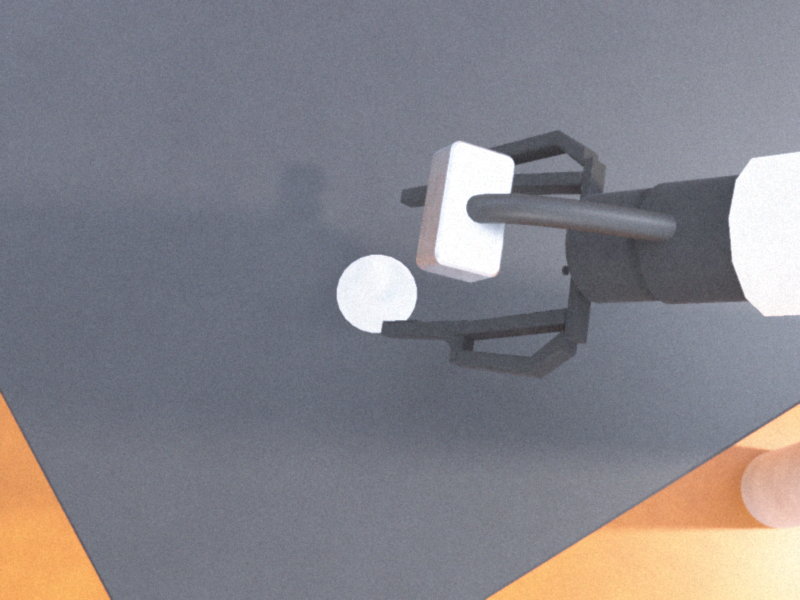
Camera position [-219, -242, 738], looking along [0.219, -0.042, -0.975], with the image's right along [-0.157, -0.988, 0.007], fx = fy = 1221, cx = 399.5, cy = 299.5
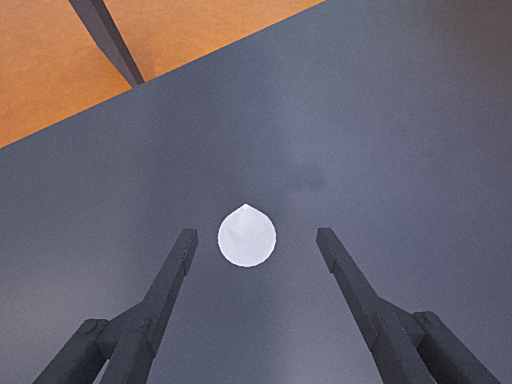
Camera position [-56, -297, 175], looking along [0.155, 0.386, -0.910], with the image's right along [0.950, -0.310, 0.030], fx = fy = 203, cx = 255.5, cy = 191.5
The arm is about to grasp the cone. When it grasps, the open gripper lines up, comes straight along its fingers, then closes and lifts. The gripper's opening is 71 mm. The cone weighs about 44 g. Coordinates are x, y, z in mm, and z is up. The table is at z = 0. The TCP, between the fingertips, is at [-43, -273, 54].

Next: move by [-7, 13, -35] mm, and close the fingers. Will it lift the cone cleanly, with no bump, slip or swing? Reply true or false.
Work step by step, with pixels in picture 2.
Open fingertips: [195, 231] and [287, 231]
Their height above the table: 19 mm
Way in: clear.
The fingers overlap it by 20 mm from their tips.
Width at the pads: 37 mm
Once gripped, the pads press on it about 20° from head-on.
Weight: about 44 g
Center of mass: [246, 230]
The pads can hold that.
Answer: true
